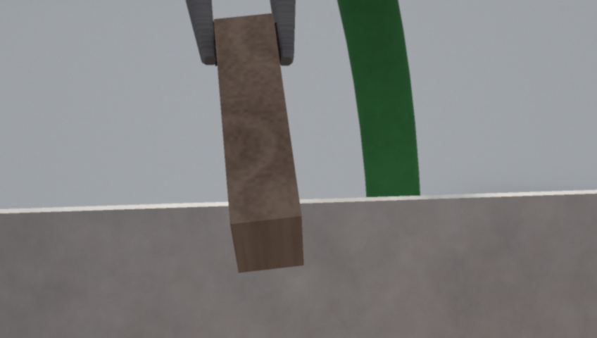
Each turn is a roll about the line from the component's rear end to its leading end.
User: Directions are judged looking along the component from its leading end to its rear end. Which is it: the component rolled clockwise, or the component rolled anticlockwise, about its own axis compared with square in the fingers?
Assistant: anticlockwise
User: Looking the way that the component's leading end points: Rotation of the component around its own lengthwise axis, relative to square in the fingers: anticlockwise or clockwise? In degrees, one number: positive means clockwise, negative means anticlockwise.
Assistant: 9
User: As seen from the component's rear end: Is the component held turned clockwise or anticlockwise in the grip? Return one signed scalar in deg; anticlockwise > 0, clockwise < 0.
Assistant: -9
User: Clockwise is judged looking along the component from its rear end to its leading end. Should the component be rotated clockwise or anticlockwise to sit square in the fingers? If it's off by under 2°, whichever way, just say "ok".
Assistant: anticlockwise
